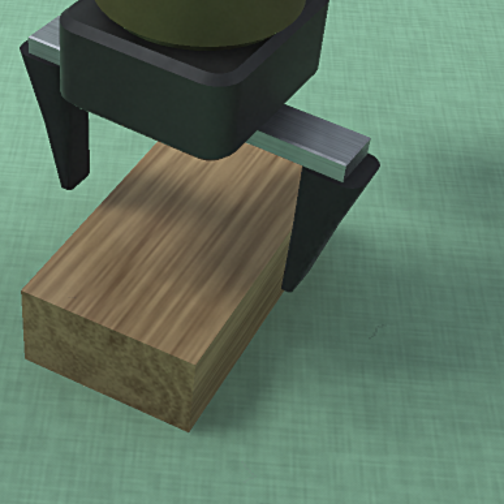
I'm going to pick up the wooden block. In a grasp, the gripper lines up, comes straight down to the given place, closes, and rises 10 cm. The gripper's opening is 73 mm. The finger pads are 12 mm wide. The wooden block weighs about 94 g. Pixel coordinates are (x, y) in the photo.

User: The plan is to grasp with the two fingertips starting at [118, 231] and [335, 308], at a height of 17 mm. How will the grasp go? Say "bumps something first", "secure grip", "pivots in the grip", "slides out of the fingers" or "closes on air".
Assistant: bumps something first
